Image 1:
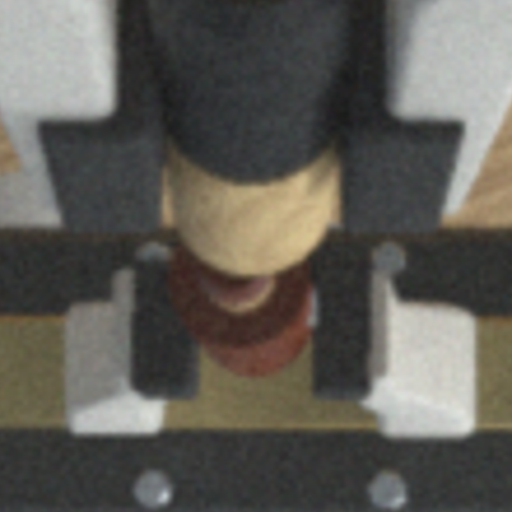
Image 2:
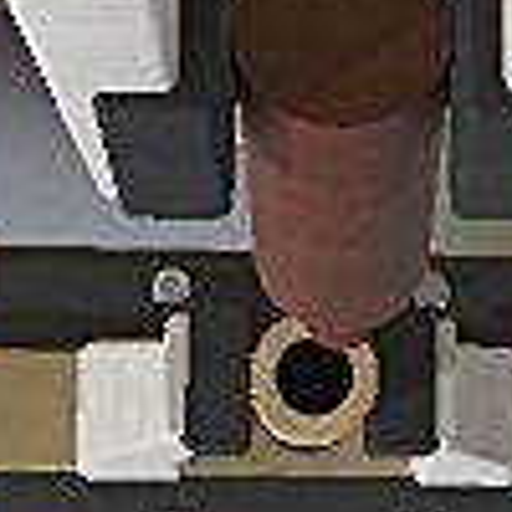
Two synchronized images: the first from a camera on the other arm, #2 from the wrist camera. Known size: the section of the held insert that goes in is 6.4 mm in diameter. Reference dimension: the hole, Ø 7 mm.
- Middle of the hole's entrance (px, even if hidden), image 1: (251, 197)
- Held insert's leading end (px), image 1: (231, 255)
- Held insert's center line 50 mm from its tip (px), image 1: (252, 314)
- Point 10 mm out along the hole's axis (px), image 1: (251, 245)
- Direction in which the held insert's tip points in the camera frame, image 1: [-0.04, -0.05, -1.00]
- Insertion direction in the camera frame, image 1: [0.00, -0.25, -0.97]
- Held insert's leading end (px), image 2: (341, 314)
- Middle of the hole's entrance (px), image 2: (314, 376)
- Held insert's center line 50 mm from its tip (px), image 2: (342, 53)
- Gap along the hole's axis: 0.0224 m
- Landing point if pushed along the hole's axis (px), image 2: (333, 337)
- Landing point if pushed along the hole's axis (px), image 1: (227, 150)
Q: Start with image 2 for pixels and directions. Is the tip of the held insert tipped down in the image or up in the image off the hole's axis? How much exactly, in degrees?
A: Down, 12.1 degrees
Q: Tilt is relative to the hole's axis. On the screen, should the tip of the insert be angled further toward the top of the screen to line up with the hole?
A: Yes
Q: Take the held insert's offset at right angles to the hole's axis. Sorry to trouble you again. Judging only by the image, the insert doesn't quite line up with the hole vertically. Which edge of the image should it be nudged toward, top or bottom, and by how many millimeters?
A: Bottom, 3.5 mm
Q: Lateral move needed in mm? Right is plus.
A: -1.7 mm
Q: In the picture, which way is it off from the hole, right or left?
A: right
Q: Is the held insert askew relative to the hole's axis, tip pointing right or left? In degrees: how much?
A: Right, 1.9 degrees
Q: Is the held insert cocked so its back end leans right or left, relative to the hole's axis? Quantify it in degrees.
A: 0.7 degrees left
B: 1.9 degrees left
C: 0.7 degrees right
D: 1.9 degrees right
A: B
